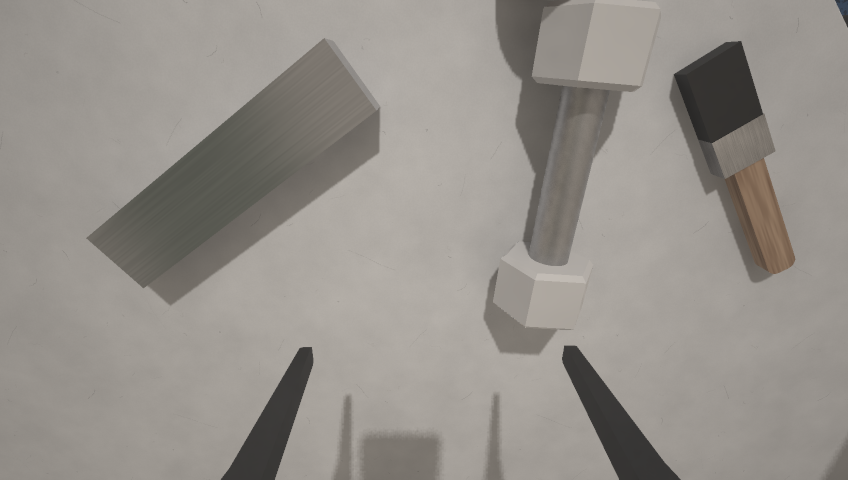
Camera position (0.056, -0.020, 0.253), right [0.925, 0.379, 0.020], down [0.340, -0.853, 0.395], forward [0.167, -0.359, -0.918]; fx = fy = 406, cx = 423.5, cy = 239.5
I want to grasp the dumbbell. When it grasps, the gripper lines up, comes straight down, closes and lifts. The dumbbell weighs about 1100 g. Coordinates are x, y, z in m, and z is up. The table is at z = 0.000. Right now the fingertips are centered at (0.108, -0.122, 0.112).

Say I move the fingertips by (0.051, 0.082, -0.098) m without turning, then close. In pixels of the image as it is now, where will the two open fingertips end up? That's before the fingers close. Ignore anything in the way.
(472, 170) and (650, 170)

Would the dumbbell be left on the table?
No.

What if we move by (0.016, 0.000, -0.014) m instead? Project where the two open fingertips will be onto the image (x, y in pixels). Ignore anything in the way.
(354, 344) and (583, 343)

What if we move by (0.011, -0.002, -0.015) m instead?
(340, 342) and (569, 341)

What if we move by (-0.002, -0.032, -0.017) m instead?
(299, 380) and (516, 378)

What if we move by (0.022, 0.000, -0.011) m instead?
(365, 352) and (596, 350)

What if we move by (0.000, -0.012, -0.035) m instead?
(322, 326) and (529, 325)
